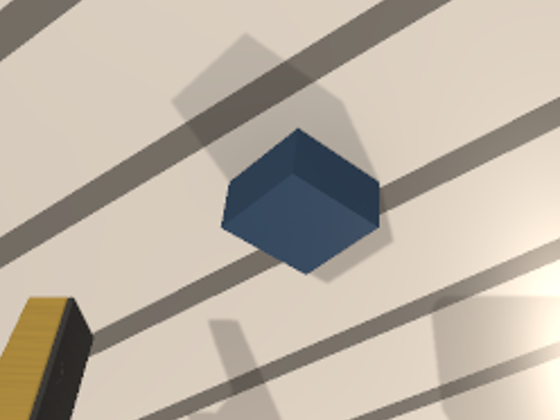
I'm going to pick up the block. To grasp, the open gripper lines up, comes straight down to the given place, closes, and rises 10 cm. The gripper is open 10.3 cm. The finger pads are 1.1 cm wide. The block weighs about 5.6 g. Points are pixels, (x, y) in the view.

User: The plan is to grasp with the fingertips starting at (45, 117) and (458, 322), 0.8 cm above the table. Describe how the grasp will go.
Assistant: It's held firmly, and lifts cleanly.
